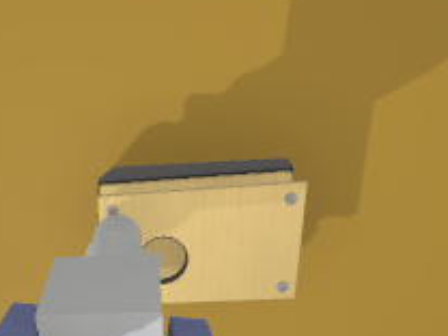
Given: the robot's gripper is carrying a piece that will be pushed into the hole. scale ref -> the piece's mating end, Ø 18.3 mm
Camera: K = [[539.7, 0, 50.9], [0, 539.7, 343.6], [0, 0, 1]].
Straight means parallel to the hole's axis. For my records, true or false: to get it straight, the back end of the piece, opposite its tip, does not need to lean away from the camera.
True
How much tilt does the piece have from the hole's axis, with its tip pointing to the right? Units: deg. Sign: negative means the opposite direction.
1.6
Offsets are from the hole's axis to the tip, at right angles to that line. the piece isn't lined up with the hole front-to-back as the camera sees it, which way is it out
forward, toward the camera
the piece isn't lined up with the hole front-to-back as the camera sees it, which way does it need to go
back, away from the camera
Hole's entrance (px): (162, 260)
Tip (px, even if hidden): (117, 236)
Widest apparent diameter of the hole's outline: 47 px
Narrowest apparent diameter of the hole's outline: 43 px
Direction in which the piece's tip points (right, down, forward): [0.14, -0.54, 0.83]
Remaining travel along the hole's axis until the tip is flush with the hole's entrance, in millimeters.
Unclear from this far: roughly 0 to 8 mm. A closer look would help.
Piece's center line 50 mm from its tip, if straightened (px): (114, 280)
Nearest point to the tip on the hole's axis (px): (163, 263)
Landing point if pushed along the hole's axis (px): (117, 234)
